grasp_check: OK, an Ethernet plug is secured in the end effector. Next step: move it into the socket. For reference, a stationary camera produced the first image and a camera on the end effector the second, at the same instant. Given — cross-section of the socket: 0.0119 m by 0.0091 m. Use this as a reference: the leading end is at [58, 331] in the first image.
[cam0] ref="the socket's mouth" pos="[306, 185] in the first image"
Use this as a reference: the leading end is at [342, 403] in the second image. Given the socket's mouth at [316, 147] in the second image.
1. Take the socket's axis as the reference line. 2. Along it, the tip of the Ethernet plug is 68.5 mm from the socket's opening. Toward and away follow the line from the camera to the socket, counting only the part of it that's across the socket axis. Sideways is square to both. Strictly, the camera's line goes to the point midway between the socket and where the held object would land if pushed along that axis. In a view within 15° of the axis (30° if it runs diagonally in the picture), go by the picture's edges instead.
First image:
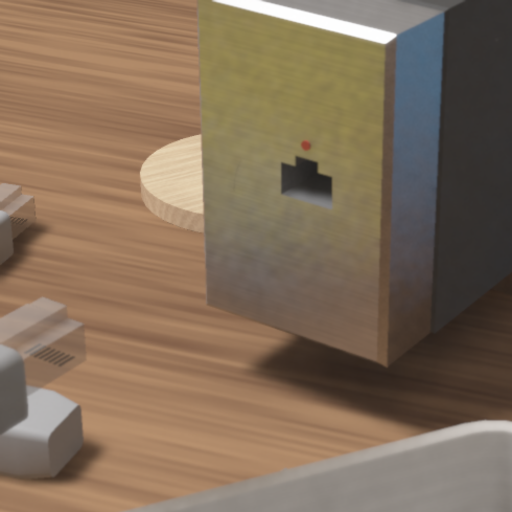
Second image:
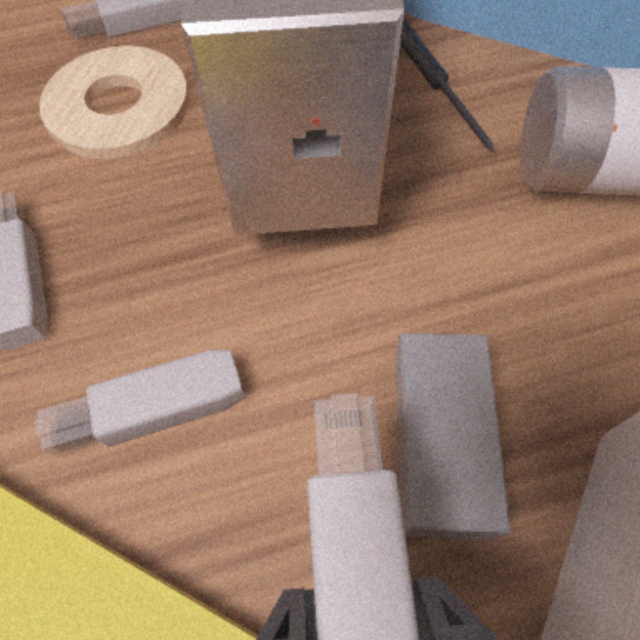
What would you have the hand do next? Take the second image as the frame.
It's lined up and straight, so push it straight in.
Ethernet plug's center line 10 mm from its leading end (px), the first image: [12, 357]
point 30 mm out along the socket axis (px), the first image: [209, 242]
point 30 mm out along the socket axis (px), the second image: [326, 243]
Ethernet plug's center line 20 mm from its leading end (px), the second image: [353, 507]
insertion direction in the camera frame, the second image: [-0.07, -0.89, 0.45]
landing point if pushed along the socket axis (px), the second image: [316, 147]
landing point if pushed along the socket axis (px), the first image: [306, 186]
